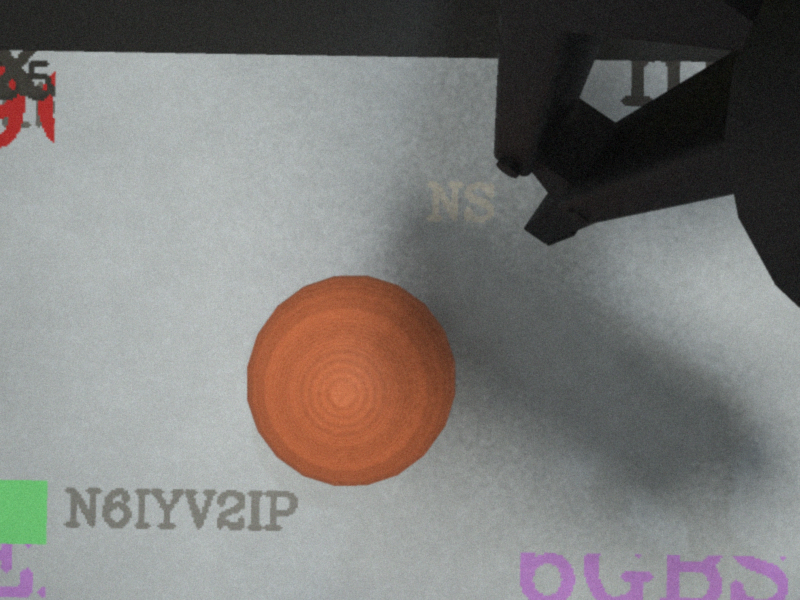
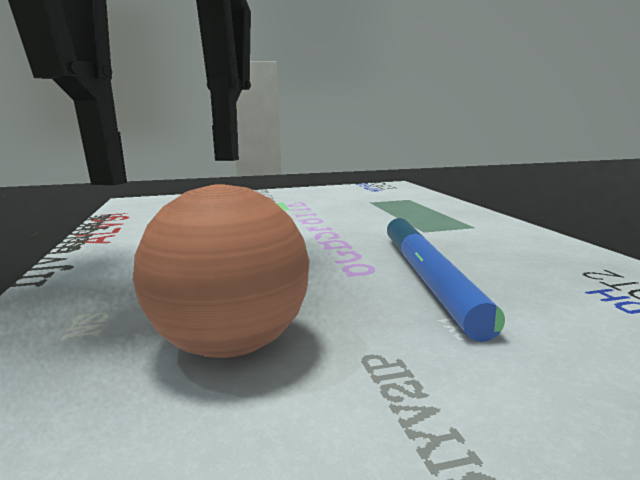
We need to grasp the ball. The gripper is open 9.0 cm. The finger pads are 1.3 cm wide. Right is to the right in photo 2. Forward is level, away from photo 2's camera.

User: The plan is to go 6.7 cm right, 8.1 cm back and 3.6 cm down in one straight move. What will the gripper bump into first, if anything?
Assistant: The ball
